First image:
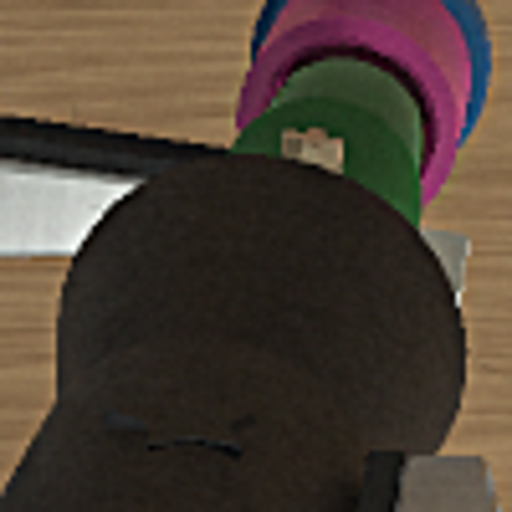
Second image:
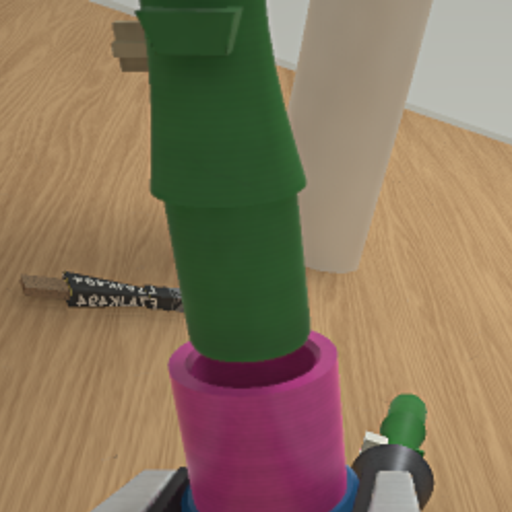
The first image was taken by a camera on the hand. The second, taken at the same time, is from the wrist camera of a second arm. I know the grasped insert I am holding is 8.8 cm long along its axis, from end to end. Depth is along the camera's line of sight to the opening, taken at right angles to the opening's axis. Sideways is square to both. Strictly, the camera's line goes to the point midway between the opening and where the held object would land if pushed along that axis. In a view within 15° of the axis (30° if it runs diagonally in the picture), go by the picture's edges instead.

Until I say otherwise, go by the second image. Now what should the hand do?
It's lined up and straight, so slide it straight in.
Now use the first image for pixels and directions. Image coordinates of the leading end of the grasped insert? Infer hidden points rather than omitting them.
(345,135)
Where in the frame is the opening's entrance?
(348,126)
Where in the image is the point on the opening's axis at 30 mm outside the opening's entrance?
(301,252)
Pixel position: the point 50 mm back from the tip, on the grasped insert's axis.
(254,373)
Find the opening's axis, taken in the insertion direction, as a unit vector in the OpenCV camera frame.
[-0.02, -0.44, 0.90]
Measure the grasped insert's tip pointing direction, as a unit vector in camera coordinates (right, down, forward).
[-0.02, -0.43, 0.90]
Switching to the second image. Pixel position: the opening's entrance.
(254,357)
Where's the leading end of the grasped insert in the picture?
(251,337)
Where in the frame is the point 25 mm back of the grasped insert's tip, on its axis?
(214,81)
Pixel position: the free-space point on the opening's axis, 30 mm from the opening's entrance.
(212,48)
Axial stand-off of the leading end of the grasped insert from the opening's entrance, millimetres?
2 mm
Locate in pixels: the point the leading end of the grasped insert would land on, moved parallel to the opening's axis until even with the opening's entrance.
(254,357)
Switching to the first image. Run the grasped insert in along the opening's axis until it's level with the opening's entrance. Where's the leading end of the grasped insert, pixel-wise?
(348,127)
